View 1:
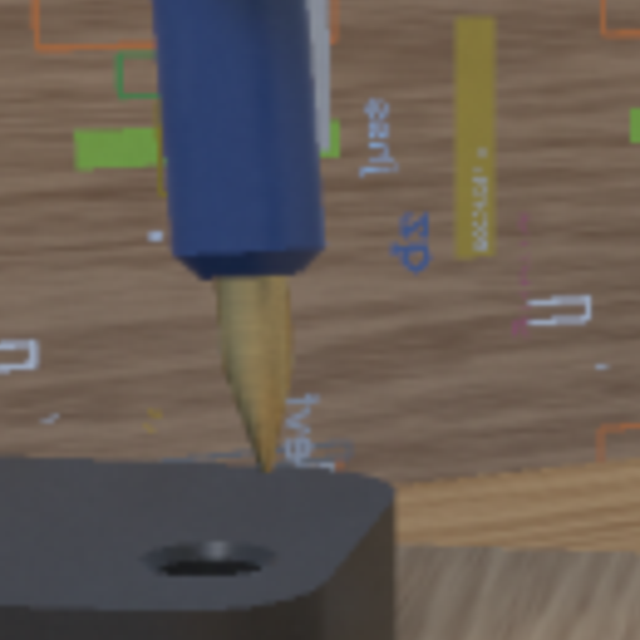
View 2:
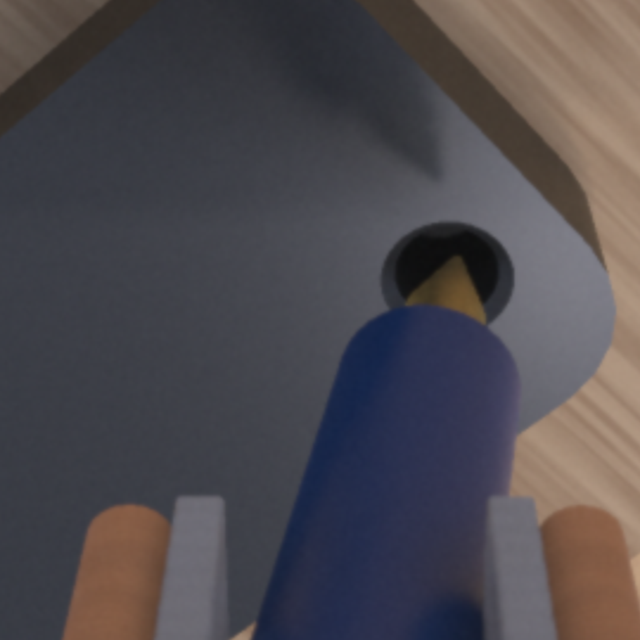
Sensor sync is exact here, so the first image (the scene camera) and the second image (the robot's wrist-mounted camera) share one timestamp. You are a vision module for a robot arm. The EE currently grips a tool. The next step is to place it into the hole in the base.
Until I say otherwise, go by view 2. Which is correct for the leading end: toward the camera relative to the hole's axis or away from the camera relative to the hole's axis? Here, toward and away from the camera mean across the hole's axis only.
Toward
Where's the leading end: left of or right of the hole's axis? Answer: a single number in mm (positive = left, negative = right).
-0.9
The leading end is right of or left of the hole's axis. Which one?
Right
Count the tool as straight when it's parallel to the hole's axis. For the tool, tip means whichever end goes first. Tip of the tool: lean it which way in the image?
Left
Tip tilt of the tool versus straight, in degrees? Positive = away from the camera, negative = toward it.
+4°
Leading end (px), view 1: [266, 472]
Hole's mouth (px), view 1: [208, 559]
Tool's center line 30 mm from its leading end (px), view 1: [237, 95]
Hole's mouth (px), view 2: [447, 280]
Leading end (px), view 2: [456, 261]
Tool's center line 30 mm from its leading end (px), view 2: [404, 500]
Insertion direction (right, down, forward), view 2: [0.00, -0.37, 0.93]
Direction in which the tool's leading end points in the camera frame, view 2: [0.16, -0.33, 0.93]
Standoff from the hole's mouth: 6.3 mm
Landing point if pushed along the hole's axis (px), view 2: [452, 220]
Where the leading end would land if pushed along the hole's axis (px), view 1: [267, 548]
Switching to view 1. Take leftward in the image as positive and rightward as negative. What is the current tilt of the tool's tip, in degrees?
-3°
